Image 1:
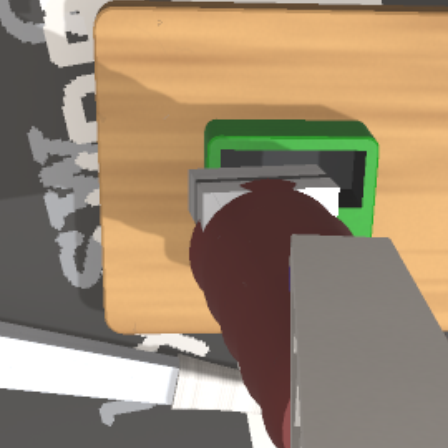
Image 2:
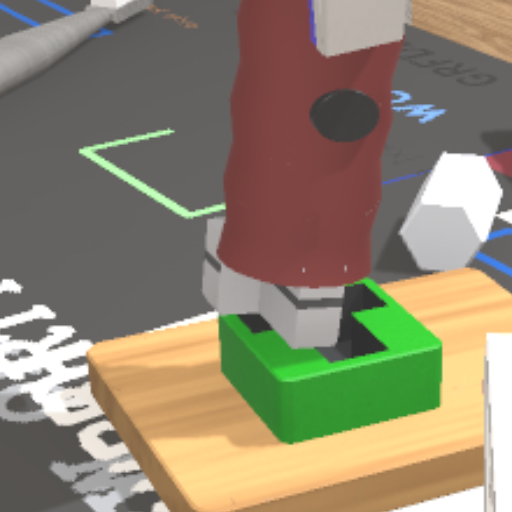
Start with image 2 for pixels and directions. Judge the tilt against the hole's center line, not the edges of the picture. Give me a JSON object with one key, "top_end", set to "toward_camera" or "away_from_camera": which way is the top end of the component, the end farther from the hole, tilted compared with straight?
{"top_end": "away_from_camera"}
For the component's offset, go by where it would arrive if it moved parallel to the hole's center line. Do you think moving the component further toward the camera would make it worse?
Yes
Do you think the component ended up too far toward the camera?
Yes
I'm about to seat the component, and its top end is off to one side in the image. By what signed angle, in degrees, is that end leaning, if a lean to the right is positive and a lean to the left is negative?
8°
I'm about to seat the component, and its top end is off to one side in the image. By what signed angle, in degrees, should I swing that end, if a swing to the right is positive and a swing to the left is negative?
-8°
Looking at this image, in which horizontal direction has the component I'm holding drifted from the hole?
To the left.
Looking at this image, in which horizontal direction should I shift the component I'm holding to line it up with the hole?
To the right.
